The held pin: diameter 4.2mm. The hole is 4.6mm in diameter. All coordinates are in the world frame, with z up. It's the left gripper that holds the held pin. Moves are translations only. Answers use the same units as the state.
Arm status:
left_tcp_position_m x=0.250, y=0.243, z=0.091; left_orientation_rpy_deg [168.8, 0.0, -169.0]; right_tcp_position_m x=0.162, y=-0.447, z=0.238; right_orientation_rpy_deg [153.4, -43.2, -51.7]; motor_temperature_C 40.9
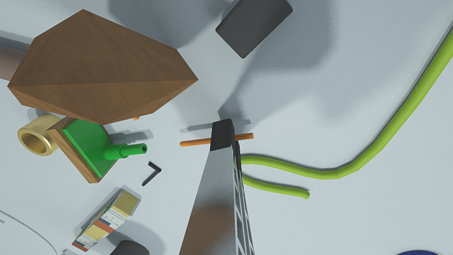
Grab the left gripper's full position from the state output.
x=0.250, y=0.243, z=0.091
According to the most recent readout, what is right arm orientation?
[153.4, -43.2, -51.7]
